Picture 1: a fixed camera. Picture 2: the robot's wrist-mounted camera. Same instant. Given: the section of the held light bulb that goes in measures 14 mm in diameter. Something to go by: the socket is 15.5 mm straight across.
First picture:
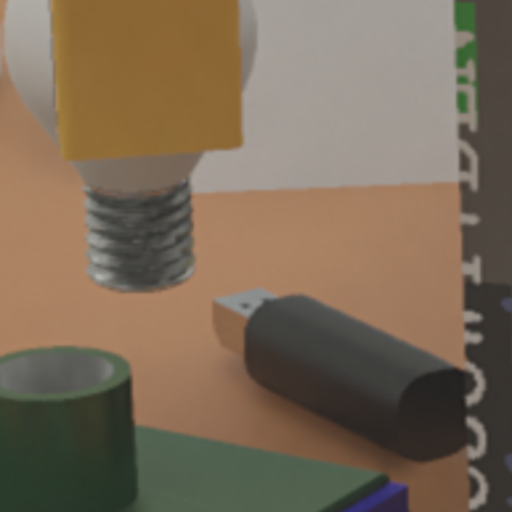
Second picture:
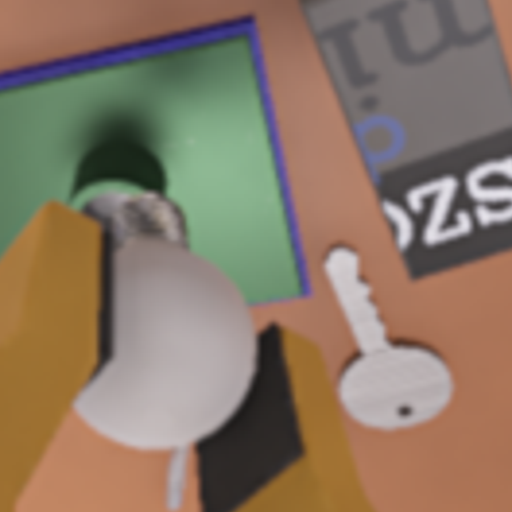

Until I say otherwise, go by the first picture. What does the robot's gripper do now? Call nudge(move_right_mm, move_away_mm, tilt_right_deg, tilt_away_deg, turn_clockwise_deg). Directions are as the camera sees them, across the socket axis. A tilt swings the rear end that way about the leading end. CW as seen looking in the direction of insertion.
nudge(-12.0, 0.0, 0, 5, 0)
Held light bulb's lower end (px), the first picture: [141, 273]
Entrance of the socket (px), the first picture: [51, 372]
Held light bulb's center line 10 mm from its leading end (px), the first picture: [138, 200]
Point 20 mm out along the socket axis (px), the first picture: [42, 223]
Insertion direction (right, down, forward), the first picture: [0.06, 0.94, 0.33]
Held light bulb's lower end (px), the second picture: [149, 222]
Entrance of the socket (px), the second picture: [114, 225]
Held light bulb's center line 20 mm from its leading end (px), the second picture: [152, 293]
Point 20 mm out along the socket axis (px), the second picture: [106, 286]
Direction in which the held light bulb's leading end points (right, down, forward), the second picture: [0.00, -0.59, 0.81]
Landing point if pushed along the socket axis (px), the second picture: [152, 186]
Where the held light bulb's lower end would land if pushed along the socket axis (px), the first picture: [146, 367]

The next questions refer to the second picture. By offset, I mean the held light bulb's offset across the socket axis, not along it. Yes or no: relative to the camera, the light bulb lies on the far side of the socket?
No

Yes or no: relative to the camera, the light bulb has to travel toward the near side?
No

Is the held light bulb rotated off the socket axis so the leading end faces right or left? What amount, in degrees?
5° left

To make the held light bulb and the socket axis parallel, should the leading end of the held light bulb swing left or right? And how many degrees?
5° right
